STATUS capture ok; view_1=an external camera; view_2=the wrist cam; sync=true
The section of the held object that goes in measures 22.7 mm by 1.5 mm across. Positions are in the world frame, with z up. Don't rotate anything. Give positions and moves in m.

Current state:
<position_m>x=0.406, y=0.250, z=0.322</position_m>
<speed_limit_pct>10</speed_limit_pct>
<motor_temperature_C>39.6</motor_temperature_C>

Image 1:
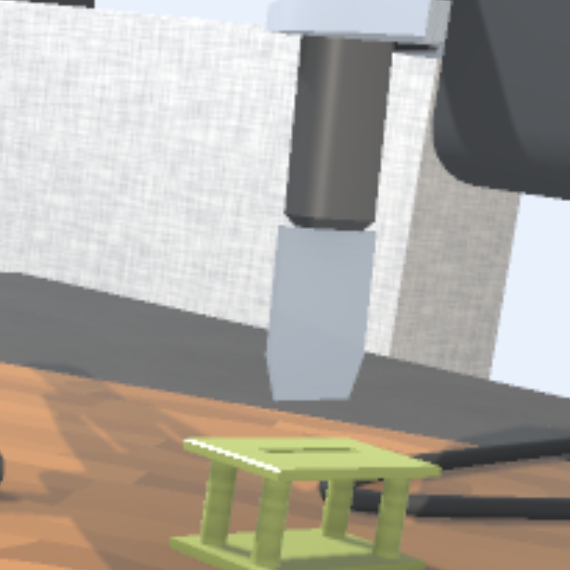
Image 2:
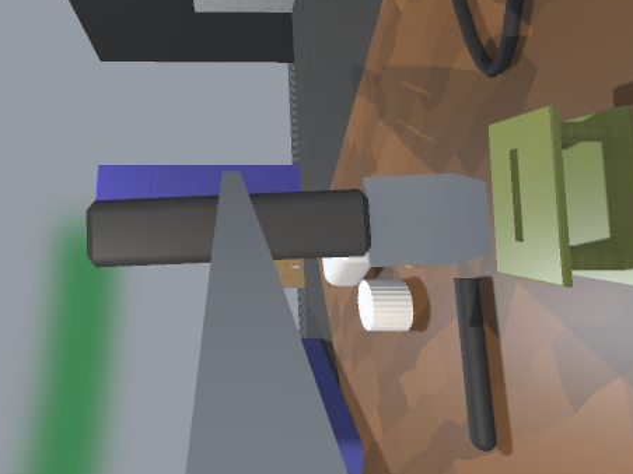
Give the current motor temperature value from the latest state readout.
39.6 C
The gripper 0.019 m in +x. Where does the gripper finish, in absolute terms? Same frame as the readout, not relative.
x=0.425, y=0.250, z=0.322
